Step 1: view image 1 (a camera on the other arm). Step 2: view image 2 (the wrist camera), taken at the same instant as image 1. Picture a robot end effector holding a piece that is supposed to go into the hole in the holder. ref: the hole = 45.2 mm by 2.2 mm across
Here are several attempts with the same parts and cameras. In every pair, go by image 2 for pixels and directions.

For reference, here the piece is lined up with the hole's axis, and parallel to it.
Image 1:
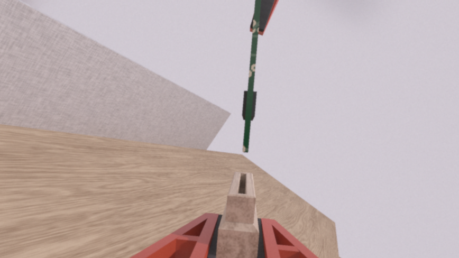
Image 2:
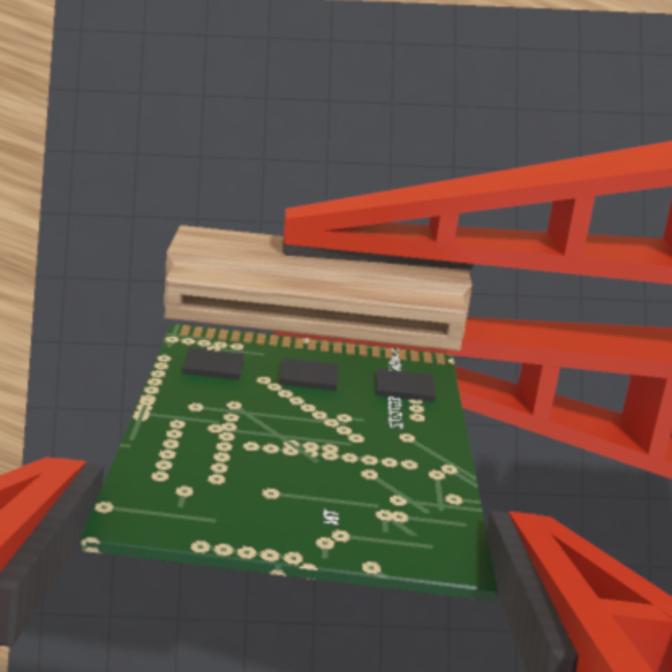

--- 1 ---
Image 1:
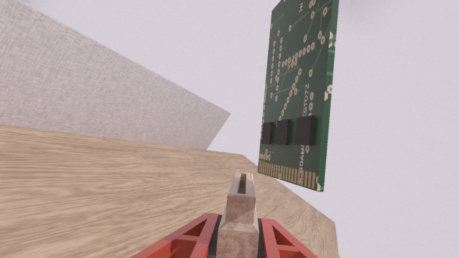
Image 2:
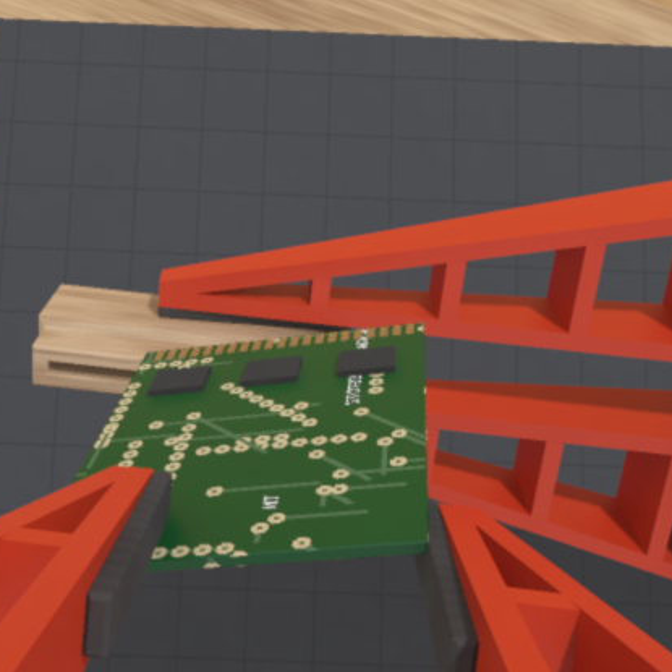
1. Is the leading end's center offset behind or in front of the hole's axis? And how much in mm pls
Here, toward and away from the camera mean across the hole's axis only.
In front, 13.8 mm
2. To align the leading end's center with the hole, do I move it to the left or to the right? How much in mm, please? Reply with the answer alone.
Left, 14.3 mm
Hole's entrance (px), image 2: (180, 382)

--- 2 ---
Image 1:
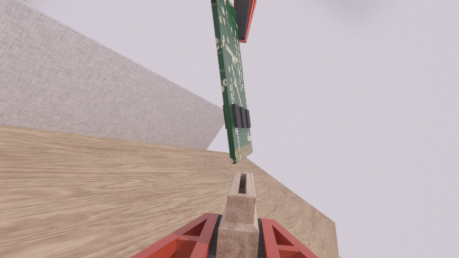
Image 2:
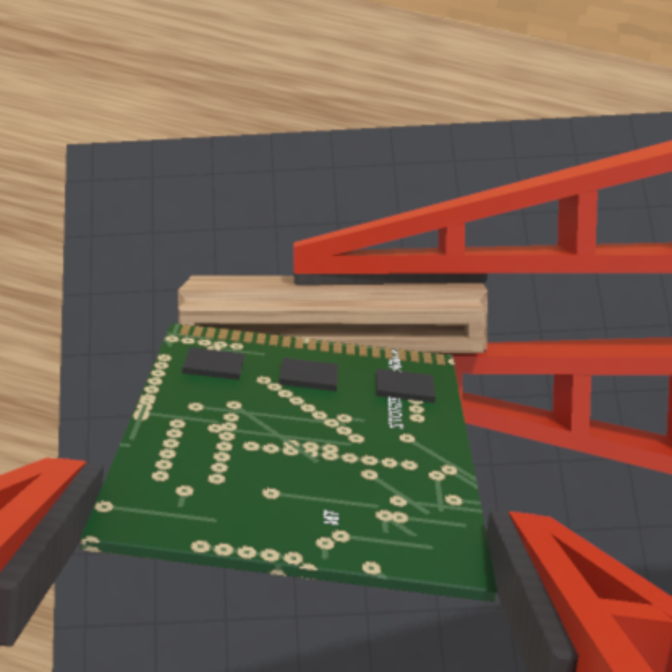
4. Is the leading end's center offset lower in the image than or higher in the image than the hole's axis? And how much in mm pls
Lower, 0.3 mm
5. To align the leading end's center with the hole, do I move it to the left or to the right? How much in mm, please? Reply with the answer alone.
Right, 2.8 mm
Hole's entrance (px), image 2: (329, 330)

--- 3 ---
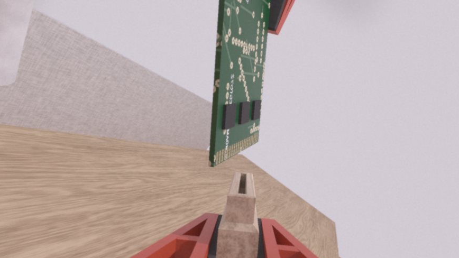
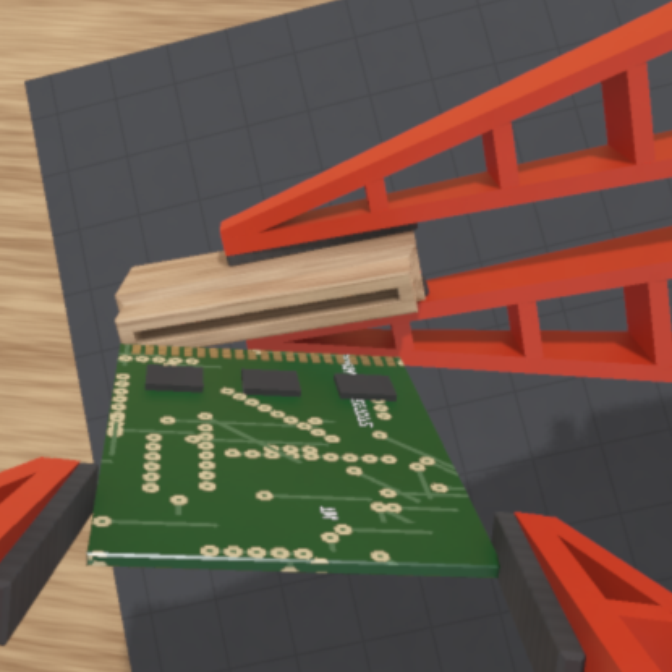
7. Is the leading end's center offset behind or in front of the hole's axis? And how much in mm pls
Behind, 2.3 mm
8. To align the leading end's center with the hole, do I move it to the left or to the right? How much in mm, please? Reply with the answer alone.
Left, 0.9 mm
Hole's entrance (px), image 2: (263, 317)
